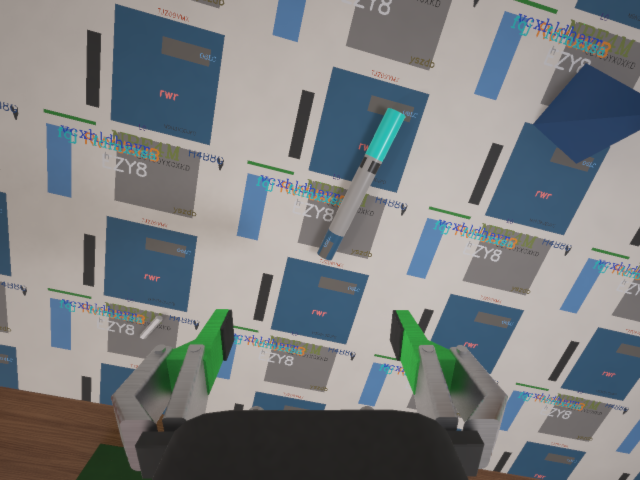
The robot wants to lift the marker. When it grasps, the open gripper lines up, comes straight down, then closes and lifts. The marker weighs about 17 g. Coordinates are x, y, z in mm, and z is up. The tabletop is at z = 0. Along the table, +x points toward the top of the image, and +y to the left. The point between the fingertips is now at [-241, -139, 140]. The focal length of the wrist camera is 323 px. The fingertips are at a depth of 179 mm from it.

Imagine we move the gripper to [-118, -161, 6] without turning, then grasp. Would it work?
No.

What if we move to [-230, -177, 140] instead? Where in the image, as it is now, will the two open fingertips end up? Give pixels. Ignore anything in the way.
[302, 305] and [461, 306]

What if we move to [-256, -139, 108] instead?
[247, 315] and [378, 315]

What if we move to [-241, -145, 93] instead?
[257, 285] and [383, 286]

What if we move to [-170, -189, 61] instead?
[320, 174] and [442, 175]

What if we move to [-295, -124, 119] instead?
[223, 376] and [354, 376]

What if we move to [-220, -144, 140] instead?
[238, 289] and [401, 290]

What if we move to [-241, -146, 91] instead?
[260, 284] and [385, 284]

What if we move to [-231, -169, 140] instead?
[287, 308] and [446, 308]
